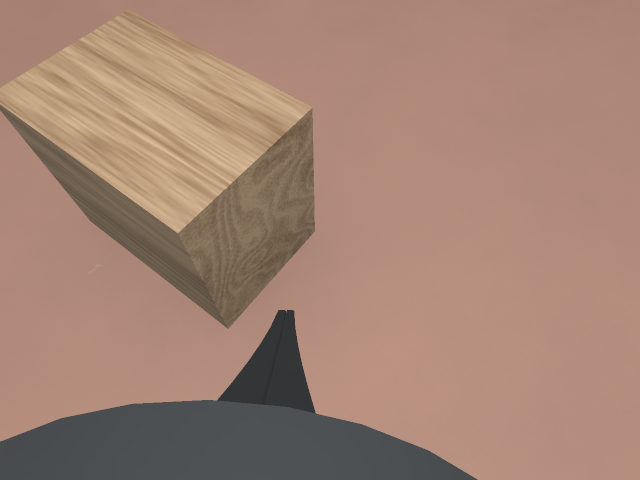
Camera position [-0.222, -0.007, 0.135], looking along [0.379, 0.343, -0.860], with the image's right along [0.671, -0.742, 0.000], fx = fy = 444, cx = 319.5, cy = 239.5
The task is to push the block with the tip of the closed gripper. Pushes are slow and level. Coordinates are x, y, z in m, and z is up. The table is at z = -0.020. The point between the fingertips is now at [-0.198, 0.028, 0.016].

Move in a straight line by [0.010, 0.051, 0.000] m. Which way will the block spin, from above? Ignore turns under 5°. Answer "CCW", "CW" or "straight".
straight

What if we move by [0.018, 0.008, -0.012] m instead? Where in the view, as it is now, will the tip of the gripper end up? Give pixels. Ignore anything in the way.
[309, 284]

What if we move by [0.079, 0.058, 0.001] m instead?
[322, 84]
